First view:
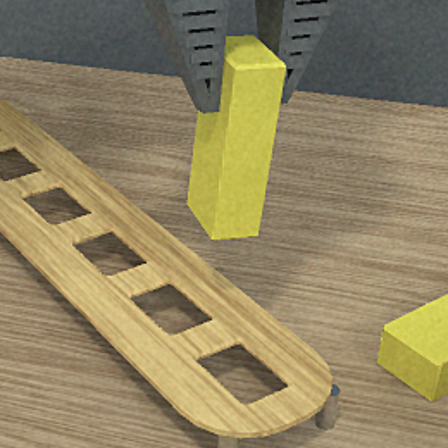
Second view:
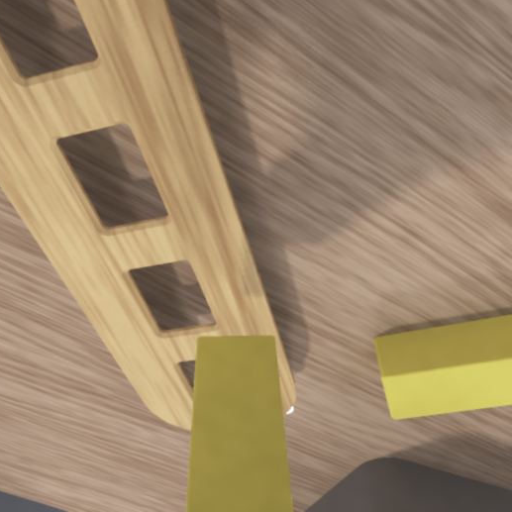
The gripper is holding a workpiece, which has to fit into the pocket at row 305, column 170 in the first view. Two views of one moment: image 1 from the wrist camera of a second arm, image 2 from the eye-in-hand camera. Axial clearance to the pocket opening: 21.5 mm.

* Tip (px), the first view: [221, 221]
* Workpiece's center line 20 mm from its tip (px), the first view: [230, 155]
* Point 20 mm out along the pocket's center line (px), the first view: [172, 245]
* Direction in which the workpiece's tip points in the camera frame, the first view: [-0.05, 0.82, 0.57]
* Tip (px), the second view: [236, 369]
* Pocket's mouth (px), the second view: [173, 301]
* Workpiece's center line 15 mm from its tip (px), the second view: [237, 447]
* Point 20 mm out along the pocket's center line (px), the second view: [155, 376]
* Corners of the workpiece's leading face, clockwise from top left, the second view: [201, 335], [270, 334], [266, 399], [205, 401]
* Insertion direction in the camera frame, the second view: [0.04, -0.60, 0.80]
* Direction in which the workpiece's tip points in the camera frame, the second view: [-0.04, -0.58, 0.81]
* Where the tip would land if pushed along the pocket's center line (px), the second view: [242, 288]
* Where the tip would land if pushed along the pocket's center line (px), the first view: [217, 285]
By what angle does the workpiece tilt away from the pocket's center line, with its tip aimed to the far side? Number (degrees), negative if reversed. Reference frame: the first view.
-3
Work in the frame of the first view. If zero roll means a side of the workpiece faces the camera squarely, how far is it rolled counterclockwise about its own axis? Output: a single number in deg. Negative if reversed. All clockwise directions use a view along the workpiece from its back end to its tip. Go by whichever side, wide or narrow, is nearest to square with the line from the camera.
25
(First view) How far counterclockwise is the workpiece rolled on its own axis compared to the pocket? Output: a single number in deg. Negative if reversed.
-16
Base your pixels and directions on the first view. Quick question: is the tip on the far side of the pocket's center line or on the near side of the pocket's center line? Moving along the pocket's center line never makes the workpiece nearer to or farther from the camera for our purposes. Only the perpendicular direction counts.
Far side
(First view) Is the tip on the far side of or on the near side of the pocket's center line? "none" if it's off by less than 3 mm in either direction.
Far side
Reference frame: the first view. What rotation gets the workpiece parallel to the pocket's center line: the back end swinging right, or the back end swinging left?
Left
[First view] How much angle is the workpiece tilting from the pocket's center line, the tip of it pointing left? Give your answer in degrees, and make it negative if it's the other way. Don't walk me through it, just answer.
4
